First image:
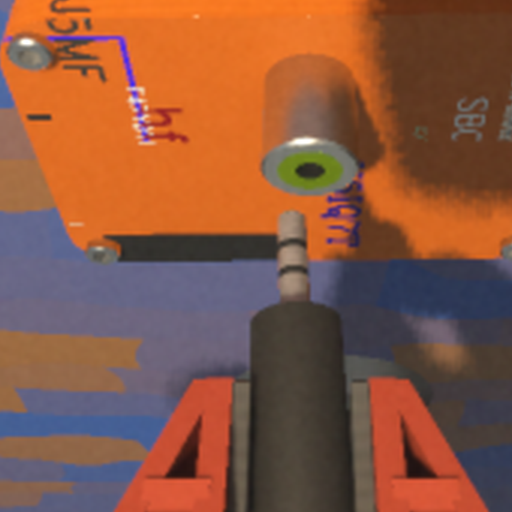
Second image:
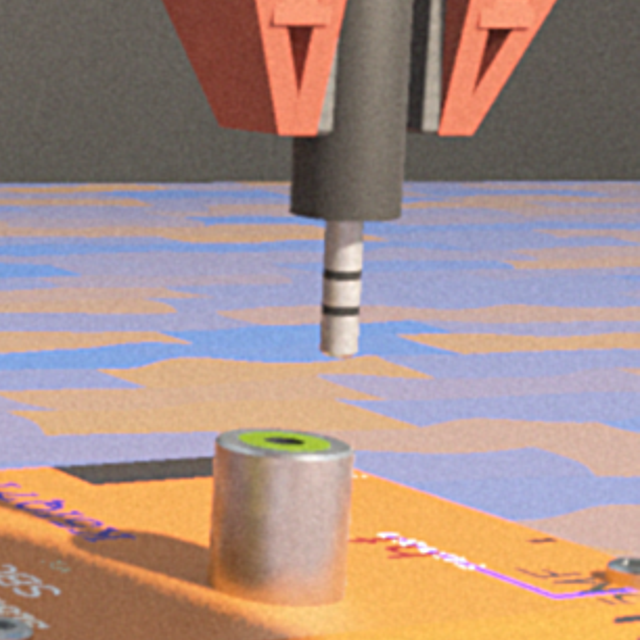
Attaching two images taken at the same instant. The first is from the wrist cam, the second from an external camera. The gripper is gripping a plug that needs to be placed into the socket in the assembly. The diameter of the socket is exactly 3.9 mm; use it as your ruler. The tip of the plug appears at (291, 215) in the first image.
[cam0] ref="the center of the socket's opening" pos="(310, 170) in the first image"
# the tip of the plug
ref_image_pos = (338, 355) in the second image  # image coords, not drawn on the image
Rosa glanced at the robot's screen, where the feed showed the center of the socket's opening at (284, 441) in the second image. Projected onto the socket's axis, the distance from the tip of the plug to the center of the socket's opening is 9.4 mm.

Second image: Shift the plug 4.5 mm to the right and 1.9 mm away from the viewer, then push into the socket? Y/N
No. That move goes the wrong way. Tilt the plug's back end 2.6 degrees away from the viewer, pivoting on its tip. Move the plug 4.5 mm to the left and 1.9 mm away from the viewer. Then push it straight in.

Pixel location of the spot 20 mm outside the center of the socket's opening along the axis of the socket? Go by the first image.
(311, 313)

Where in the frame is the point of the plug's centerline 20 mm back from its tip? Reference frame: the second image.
(347, 152)

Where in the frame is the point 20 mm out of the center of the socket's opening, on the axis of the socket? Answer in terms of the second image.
(296, 242)

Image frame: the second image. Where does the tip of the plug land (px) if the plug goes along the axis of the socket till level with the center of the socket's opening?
(331, 449)

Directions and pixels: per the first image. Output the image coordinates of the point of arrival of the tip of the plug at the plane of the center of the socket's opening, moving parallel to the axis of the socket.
(292, 152)
